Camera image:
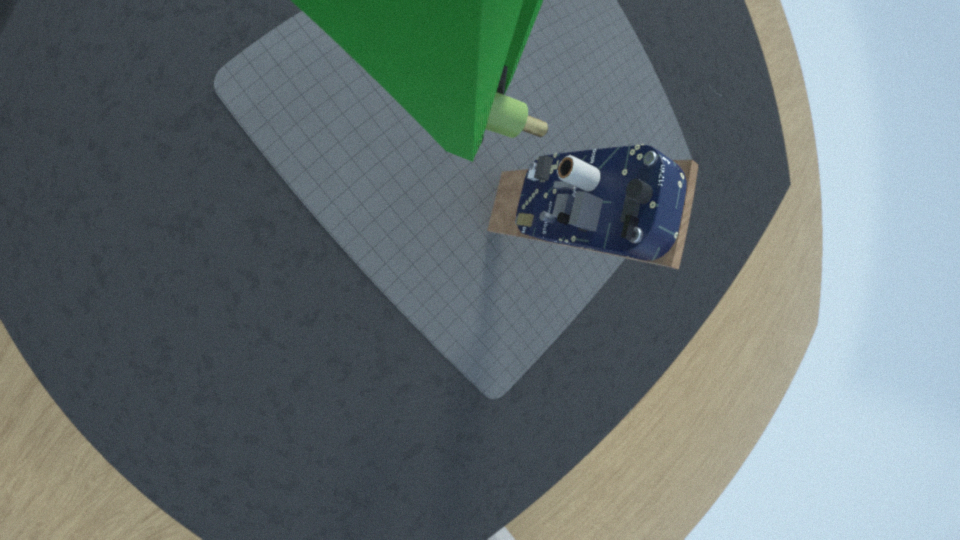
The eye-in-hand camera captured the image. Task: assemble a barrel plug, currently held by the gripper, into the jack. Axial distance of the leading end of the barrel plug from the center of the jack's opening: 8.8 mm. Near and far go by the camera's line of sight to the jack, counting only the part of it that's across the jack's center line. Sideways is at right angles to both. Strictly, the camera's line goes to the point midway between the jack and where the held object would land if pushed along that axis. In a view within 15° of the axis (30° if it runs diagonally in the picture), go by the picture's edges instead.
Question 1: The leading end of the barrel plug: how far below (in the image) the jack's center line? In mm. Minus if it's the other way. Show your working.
Tip at (544, 130), jack at (565, 167)
Gap along the axis ≈ 8.8 mm
Pushed straight in, it lands at (564, 140)
Its miss has a component of 24.2 px toward the top of the picture
Scale that way ≈ 2.92 px/mm
Offset = 24.2 / 2.92 = 8.3 mm
Answer: -8.3
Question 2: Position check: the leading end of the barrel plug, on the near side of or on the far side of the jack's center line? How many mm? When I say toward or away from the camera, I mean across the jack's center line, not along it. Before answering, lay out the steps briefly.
Tip at (544, 130), jack at (565, 167)
Gap along the axis ≈ 8.8 mm
Pushed straight in, it lands at (564, 140)
Its miss has a component of 12.9 px to the far side
Scale that way ≈ 1.73 px/mm
Offset = 12.9 / 1.73 = 7.5 mm
Answer: Far side, 7.5 mm
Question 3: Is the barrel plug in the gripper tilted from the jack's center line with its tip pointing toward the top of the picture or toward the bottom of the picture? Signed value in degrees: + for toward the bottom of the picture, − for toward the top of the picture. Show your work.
Tip at (544, 130)
10 mm back along its center line: (519, 120)
If it were straight, that would be at (519, 118)
The difference has a component of 2.1 px toward the bottom of the picture
At about 3.08 px/mm, that's 2.1 / 3.08 = 0.7 mm
Its tail end leans asin(0.7 / 10) = 4° that way, so its tip points toward the top of the picture
Answer: -4
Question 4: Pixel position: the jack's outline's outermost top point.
(569, 159)
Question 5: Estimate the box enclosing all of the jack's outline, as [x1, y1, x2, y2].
[559, 159, 571, 175]
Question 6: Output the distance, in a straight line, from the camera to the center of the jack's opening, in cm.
12.5 cm
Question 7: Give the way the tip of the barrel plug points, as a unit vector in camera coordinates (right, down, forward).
[0.87, 0.11, 0.48]
